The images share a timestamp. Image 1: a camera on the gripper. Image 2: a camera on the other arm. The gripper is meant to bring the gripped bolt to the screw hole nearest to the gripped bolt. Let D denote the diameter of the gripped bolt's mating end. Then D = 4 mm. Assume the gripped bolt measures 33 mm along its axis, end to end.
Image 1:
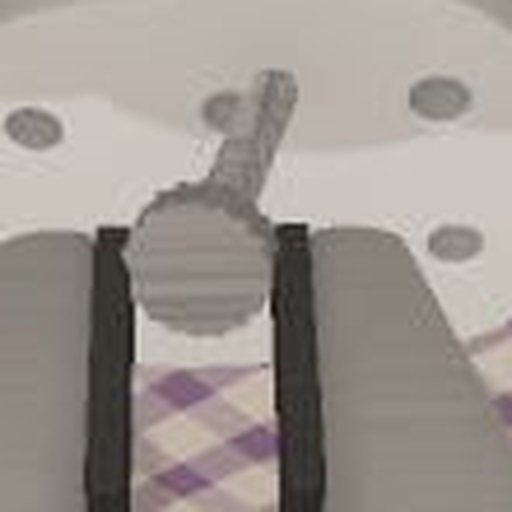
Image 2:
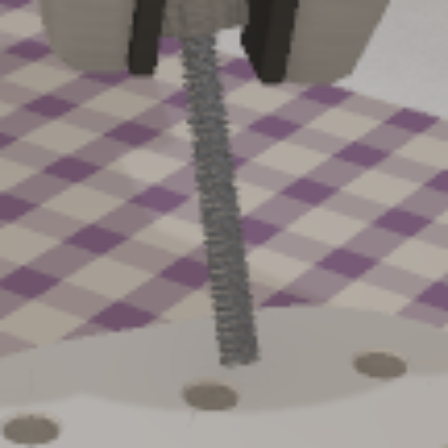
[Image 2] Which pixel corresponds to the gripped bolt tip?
[240, 361]
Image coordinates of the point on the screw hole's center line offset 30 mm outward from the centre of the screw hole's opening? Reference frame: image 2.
[226, 79]
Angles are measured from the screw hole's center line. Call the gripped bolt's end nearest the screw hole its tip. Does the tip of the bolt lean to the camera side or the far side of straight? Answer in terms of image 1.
It leans to the far side, by 20°.
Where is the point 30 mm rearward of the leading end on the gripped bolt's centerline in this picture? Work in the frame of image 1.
[204, 251]
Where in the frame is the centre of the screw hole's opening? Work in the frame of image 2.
[211, 394]
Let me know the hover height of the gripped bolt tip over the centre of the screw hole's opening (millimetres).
0.8 mm
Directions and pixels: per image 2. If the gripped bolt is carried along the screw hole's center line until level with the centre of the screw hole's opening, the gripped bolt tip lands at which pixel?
[239, 369]
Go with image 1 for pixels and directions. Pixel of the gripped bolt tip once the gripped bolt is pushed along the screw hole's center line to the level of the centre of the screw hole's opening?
[275, 84]
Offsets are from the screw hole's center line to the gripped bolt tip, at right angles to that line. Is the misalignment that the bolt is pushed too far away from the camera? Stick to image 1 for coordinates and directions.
No
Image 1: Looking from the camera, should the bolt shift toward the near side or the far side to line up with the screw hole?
Far side
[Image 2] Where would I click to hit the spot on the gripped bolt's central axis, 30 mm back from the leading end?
[195, 25]
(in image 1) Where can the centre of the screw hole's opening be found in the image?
[231, 117]
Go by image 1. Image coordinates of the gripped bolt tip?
[274, 90]
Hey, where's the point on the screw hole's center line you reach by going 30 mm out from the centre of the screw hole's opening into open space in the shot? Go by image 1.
[196, 404]
